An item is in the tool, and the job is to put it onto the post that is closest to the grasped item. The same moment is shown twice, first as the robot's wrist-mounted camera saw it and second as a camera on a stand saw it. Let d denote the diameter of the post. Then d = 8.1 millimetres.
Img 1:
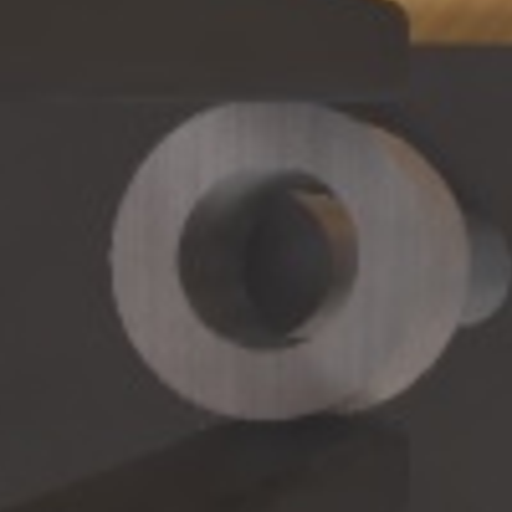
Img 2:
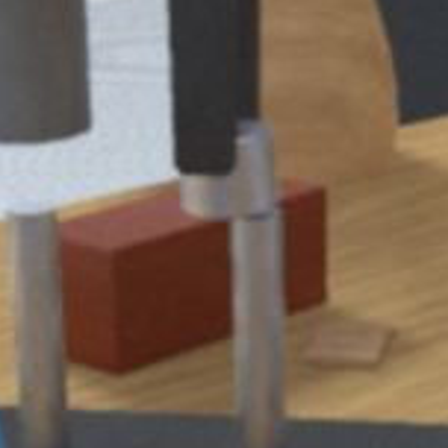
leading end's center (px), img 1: [325, 265]
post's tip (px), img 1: [258, 264]
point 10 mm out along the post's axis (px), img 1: [195, 263]
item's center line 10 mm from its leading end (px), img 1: [277, 258]
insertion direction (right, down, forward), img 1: [0.17, 0.07, 0.98]
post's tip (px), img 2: [256, 212]
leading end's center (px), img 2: [231, 204]
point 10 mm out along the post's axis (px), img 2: [255, 151]
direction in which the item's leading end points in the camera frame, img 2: [0.08, 0.93, 0.35]
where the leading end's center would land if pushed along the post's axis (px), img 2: [231, 211]
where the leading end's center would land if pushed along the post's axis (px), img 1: [331, 266]
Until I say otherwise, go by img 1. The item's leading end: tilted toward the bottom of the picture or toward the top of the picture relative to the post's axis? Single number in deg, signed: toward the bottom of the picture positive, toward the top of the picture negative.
2
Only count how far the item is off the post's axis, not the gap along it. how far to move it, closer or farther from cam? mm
farther, 4.0 mm
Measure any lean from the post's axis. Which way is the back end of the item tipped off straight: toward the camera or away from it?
The back end is tipped toward the camera.
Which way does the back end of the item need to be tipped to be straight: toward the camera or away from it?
The back end needs to be tipped away from the camera.
